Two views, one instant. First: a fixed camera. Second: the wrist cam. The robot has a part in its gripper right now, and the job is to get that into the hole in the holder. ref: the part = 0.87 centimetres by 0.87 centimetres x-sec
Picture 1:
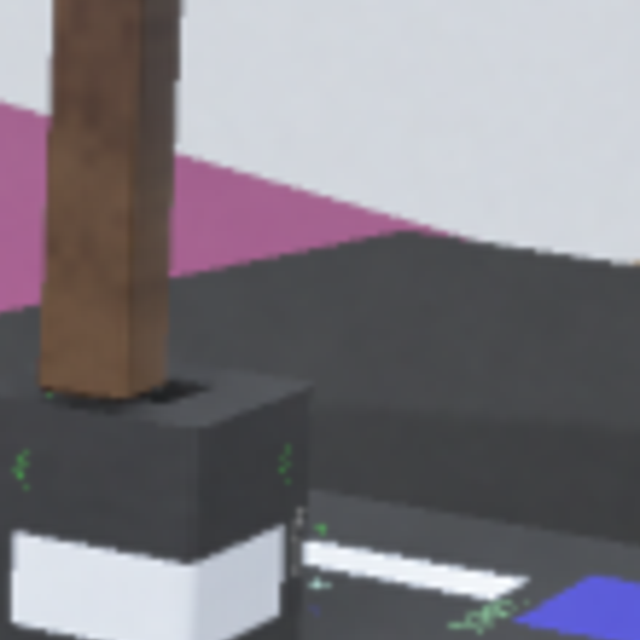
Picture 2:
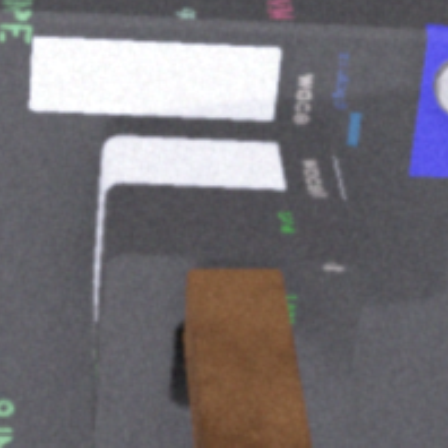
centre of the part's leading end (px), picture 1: [101, 389]
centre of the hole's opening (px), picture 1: [142, 386]
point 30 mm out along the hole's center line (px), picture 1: [156, 56]
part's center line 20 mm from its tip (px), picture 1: [111, 165]
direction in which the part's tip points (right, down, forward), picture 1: [-0.03, 0.98, 0.19]
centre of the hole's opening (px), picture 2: [226, 366]
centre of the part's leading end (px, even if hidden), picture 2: [232, 305]
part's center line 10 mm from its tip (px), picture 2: [242, 376]
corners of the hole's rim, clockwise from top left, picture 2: [176, 320], [283, 324], [274, 411], [169, 407]
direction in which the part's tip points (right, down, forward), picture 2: [0.00, -0.37, 0.93]
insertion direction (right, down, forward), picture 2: [0.00, -0.37, 0.93]
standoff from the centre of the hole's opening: 1.1 mm
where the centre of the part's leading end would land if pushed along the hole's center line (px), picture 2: [232, 298]
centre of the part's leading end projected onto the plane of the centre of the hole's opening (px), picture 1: [101, 400]

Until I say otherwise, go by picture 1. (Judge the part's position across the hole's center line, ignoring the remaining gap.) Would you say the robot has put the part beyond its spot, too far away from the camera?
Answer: No

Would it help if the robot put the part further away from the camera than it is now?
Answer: Yes

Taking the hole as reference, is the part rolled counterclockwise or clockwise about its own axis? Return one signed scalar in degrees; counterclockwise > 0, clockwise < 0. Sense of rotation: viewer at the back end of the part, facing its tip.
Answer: 3.0

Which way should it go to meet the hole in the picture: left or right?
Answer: Right

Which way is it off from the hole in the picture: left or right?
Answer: Left
